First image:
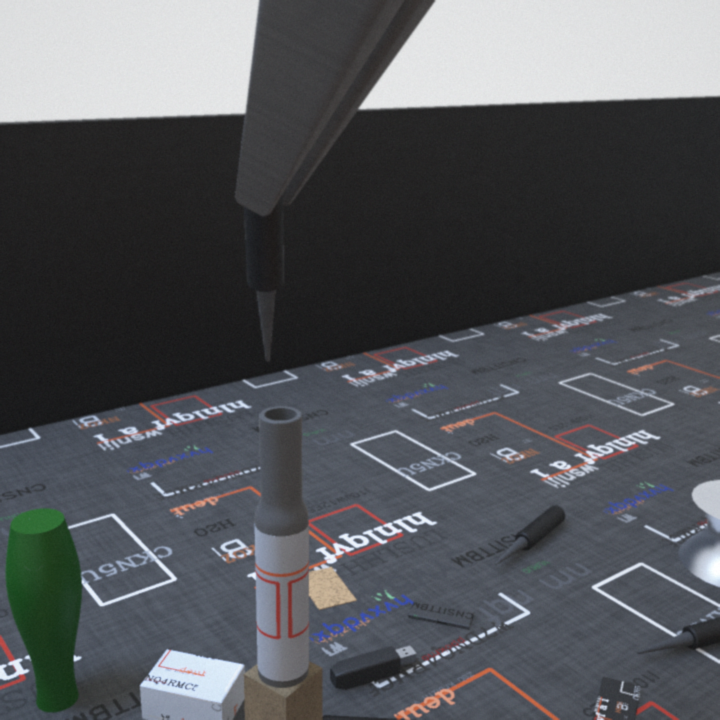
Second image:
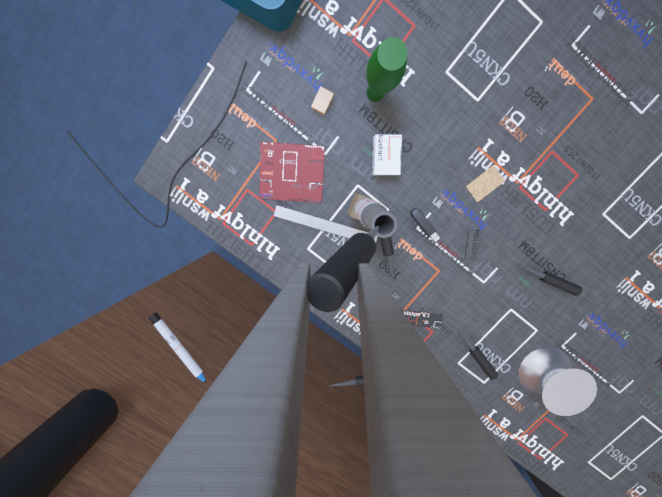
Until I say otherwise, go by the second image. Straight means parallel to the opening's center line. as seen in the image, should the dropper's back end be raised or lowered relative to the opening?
it should be raised.
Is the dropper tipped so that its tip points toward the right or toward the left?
Its tip points toward the right.
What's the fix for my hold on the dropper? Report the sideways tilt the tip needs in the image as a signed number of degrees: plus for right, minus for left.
-19°
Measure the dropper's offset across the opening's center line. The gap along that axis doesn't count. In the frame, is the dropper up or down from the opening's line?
It's up from the line in the frame.
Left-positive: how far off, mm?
8.7 mm
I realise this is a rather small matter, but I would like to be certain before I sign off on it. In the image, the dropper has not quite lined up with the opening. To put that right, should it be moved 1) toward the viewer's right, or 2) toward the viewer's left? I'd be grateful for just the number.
1
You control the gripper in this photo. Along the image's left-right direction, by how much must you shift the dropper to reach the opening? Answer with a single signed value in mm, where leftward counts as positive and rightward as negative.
-8.7 mm
